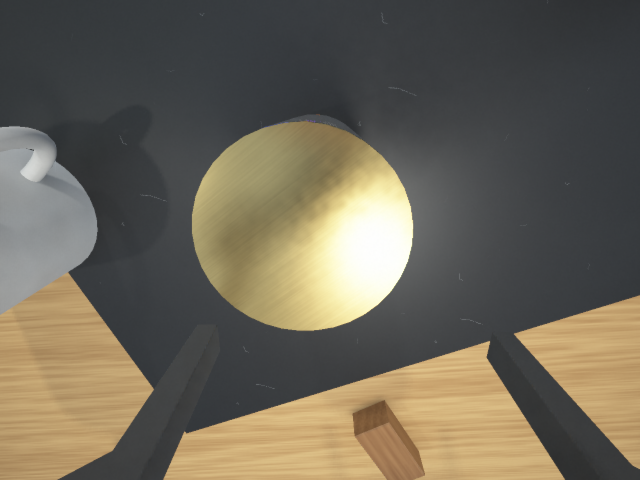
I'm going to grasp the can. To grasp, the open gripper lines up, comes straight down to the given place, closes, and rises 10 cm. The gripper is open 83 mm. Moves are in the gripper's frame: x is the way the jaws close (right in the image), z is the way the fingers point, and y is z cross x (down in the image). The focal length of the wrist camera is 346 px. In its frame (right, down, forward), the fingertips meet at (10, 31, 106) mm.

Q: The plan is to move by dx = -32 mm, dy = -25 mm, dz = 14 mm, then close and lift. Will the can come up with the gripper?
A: No.
